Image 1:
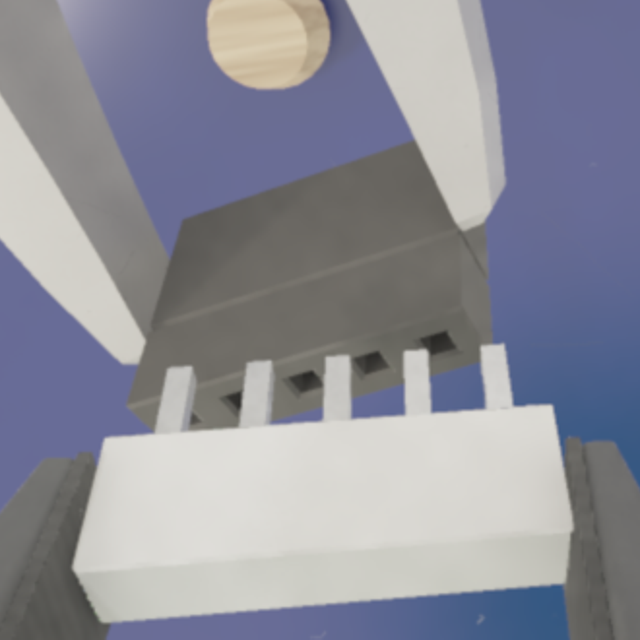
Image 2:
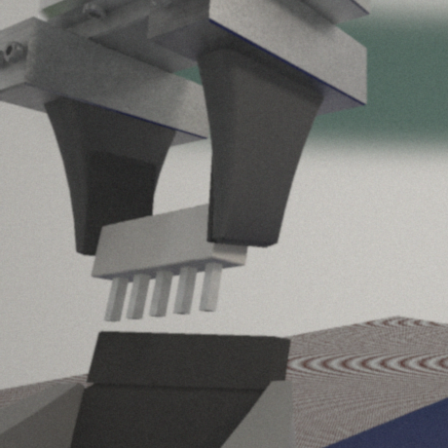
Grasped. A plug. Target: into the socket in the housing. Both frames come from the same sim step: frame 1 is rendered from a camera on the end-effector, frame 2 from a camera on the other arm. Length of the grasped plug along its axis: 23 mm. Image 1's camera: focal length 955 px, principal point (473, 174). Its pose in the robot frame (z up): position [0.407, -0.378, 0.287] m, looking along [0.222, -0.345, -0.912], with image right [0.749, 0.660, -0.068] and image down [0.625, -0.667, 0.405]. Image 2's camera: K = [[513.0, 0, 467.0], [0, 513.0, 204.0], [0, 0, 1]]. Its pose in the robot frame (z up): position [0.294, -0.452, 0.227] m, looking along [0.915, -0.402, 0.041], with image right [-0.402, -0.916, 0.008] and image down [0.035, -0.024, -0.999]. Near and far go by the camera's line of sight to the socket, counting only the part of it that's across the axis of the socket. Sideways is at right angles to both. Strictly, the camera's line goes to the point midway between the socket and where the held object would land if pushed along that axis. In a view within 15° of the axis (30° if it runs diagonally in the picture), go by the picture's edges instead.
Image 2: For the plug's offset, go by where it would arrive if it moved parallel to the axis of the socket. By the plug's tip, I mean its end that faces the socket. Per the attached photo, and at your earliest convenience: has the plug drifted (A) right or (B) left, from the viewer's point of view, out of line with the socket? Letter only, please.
B

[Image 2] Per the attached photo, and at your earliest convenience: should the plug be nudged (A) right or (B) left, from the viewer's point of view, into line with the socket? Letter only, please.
A

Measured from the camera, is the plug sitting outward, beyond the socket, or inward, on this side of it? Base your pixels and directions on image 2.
Inward

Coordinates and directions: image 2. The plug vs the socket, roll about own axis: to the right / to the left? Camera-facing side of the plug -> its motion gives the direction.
Left

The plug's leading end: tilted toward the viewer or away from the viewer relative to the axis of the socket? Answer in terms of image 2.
Toward

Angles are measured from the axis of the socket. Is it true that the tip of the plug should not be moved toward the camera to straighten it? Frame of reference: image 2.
Yes
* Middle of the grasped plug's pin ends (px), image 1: (338, 363)
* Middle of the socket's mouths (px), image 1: (306, 385)
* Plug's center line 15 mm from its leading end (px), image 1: (335, 491)
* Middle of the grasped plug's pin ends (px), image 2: (157, 316)
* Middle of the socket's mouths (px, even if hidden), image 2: (197, 334)
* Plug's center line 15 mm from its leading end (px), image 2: (169, 252)
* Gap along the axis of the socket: 3.5 mm
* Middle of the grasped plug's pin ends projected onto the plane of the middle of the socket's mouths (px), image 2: (153, 332)
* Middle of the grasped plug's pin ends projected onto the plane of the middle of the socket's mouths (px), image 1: (341, 337)

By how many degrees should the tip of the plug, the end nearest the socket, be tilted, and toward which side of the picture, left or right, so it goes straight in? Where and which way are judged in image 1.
3° to the right

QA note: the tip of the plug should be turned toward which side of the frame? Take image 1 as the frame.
Right
